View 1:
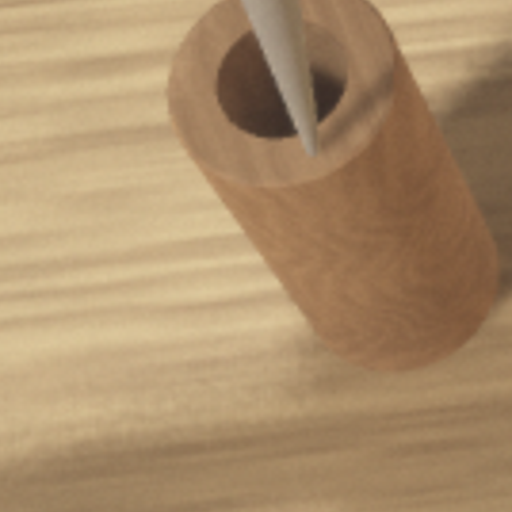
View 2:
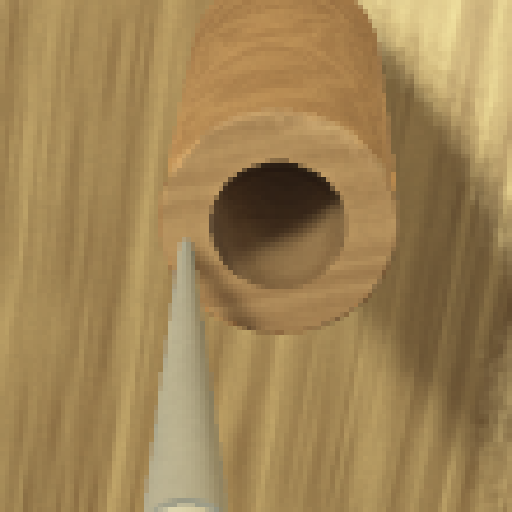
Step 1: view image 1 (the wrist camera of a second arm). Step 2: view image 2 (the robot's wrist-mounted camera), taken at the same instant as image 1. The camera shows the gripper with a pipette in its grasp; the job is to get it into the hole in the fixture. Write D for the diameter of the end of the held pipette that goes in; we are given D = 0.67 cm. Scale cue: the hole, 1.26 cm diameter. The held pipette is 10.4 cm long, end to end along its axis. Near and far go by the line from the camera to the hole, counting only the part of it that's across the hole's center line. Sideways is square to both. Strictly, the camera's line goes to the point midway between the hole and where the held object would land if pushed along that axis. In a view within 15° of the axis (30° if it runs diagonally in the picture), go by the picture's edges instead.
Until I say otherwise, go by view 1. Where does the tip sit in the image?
(313, 150)

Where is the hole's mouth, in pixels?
(282, 78)

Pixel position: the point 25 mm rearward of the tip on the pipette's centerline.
(274, 11)

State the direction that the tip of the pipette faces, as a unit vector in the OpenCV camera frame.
[-0.06, 0.52, 0.85]

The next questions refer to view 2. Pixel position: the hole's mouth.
(278, 225)

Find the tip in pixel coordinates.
(186, 246)

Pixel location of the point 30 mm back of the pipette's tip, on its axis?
(186, 427)

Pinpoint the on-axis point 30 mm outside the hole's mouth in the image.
(271, 365)

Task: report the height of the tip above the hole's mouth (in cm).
0.06 cm

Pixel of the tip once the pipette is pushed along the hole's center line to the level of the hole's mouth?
(186, 244)

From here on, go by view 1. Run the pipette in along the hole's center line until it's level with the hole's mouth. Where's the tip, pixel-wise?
(315, 152)

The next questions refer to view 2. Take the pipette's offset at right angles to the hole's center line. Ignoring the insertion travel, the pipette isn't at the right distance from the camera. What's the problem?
It's too far from the camera.

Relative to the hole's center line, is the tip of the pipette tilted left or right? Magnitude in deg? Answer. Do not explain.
Left, 4 deg

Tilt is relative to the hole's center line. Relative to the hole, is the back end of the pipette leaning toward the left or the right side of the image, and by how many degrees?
Toward the right side, 4 degrees

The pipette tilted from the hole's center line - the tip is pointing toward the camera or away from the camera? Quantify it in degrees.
Toward, 6 deg
